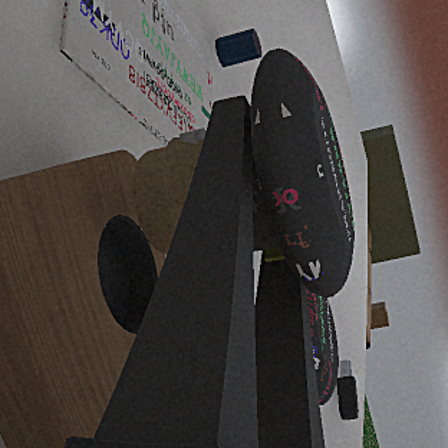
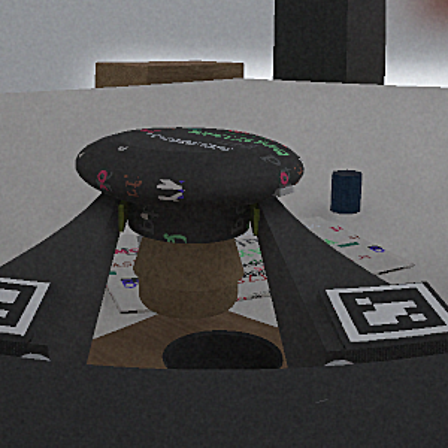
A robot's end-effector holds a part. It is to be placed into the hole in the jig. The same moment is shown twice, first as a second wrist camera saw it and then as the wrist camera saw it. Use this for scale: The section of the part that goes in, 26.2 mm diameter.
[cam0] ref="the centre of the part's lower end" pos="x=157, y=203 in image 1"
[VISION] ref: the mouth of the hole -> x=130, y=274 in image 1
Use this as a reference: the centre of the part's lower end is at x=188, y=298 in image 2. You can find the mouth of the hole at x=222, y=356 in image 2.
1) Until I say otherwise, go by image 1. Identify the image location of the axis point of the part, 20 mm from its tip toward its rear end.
x=233, y=187
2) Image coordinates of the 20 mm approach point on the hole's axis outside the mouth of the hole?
x=204, y=262
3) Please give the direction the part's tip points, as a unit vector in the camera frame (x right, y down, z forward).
[-0.95, 0.23, 0.18]
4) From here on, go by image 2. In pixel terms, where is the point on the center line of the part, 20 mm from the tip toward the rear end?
x=188, y=229
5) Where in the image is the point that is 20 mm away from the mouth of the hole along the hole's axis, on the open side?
x=224, y=287
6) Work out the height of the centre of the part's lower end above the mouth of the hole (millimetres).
10.4 mm
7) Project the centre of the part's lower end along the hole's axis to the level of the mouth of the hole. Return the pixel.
x=188, y=332
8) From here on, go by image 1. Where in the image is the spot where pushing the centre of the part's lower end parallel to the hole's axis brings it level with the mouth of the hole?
x=121, y=210
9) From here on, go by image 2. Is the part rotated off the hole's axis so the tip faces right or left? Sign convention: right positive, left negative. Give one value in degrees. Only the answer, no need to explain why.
0
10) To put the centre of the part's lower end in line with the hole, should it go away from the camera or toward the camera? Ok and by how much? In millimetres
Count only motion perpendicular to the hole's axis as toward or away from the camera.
Toward, 13.4 mm
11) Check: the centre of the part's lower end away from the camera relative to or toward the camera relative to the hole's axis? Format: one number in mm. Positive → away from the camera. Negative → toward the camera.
13.4
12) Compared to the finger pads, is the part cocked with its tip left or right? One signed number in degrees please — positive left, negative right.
0
